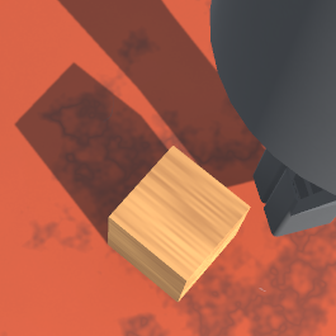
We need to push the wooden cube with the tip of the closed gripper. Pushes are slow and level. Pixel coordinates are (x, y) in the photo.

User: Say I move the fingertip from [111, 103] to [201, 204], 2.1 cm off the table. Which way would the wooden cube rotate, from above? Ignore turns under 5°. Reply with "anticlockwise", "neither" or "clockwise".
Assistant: clockwise
